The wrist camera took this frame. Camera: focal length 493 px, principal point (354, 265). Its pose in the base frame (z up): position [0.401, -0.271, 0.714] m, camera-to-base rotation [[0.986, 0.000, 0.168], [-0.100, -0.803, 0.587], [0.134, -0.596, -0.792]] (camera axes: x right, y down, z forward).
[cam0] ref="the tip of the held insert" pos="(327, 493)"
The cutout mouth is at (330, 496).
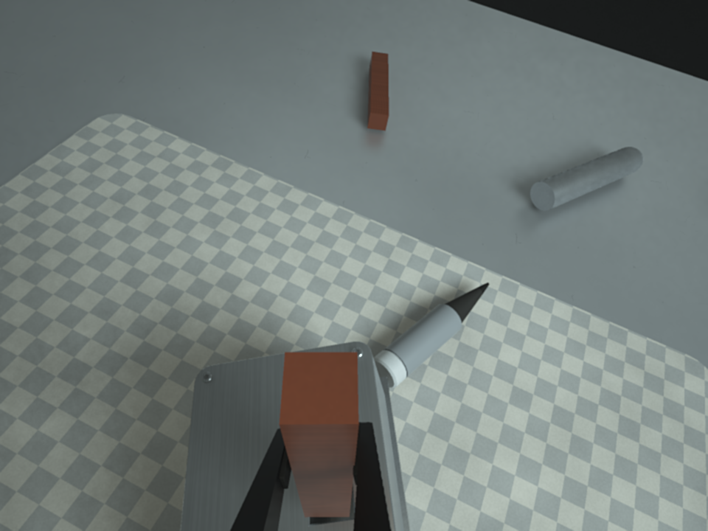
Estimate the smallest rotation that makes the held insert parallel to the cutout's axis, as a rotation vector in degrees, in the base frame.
[1, -11, 0]
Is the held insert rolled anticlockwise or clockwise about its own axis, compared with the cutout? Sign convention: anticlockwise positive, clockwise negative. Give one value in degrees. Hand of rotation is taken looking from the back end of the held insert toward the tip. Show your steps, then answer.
Across its tip, its midline runs from (305, 493) to (349, 492)
Matched to the cutout, that would run from (305, 495) to (349, 490)
So it's rolled about 5° clockwise
So: -5
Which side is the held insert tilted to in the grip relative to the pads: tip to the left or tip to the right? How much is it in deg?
left, 11°
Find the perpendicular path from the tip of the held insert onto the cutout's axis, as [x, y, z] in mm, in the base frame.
[0.0, -0.2, 0.0]
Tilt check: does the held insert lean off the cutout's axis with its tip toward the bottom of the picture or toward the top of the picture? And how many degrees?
down, 2°
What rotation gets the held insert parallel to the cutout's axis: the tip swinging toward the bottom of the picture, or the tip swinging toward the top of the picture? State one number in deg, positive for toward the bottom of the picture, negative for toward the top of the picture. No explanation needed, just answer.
-2
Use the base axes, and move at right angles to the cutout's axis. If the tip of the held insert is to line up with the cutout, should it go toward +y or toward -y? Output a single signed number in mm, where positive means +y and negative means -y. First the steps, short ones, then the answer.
Move to the right ≈ 0.0 mm, along [0.95, -0.10, 0.29]
Move toward the bottom of the picture ≈ 0.2 mm, along [-0.10, -0.99, -0.03]
y: 0.0 × -0.1 + 0.2 × -0.99 = -0.2 mm
So: -0.2
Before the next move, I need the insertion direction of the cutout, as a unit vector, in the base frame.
[0.29, 0.00, -0.96]
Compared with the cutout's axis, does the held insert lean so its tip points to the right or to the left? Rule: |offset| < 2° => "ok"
left
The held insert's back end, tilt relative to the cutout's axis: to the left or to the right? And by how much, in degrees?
right, 11°
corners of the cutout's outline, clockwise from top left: (307, 475), (350, 469), (354, 517), (309, 524)
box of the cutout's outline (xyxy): [307, 469, 354, 524]
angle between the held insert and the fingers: 68°
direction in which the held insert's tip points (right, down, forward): [-0.03, 0.60, 0.80]
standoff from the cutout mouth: 4.3 mm
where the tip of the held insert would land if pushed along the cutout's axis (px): (330, 495)
